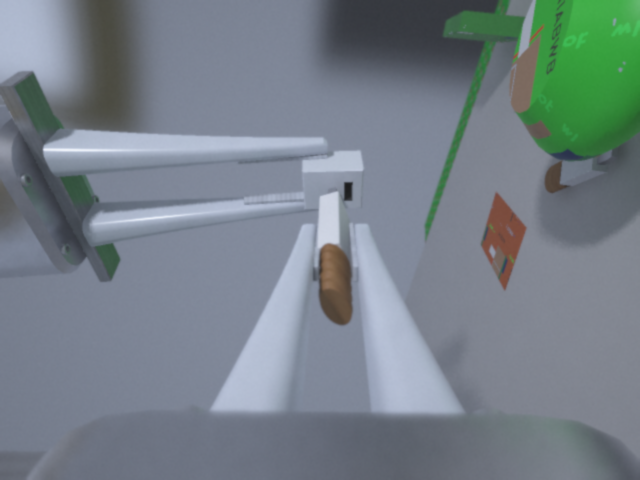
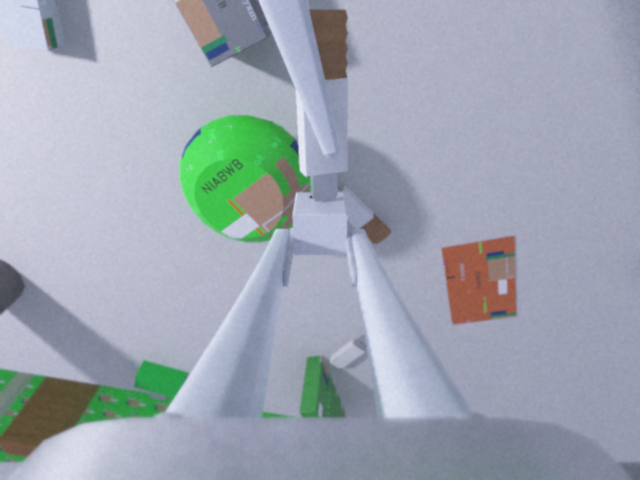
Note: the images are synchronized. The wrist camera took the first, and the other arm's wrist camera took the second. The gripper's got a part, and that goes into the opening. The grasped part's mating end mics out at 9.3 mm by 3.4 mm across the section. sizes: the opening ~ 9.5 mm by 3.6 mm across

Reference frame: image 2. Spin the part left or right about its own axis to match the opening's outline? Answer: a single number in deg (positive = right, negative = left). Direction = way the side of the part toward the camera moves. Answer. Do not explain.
-18.1
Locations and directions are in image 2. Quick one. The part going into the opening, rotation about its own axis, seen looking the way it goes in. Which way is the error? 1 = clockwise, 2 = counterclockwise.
2
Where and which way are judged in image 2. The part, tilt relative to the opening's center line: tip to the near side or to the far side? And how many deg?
Far side, 1.8°
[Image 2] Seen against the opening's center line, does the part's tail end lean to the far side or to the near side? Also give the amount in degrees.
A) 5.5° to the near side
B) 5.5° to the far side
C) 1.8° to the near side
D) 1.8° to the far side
C
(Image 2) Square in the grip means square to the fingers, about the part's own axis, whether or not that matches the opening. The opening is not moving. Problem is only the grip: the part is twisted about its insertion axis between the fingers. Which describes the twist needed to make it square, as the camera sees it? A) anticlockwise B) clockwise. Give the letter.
B
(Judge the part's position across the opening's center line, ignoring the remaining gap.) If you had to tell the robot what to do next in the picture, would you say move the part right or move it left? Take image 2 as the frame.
I'd say move it left.
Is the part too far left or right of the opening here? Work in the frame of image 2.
right
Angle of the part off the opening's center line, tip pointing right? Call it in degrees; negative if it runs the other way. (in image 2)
1.5
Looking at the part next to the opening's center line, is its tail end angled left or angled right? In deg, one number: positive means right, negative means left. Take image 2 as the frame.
-1.5
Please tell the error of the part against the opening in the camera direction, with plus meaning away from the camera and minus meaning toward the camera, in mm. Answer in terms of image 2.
-5 mm
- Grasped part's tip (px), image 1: (335, 195)
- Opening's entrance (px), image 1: (348, 191)
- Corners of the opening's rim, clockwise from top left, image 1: (344, 181), (352, 181), (352, 200), (343, 201)
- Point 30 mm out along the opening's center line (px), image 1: (353, 237)
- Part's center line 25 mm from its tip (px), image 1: (335, 231)
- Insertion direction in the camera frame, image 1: [-0.01, -0.64, 0.77]
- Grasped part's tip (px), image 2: (324, 199)
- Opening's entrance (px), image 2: (321, 196)
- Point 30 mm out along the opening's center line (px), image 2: (321, 117)
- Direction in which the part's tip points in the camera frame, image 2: [0.03, 0.89, 0.45]
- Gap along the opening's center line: 1 mm
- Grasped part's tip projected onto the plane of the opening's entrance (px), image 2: (324, 201)
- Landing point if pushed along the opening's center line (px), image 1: (335, 193)
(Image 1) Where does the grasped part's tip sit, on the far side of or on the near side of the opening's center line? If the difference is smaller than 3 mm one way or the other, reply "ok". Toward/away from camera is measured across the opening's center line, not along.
ok
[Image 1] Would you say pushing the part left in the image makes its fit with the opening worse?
Yes
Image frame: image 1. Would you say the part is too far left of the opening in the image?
Yes
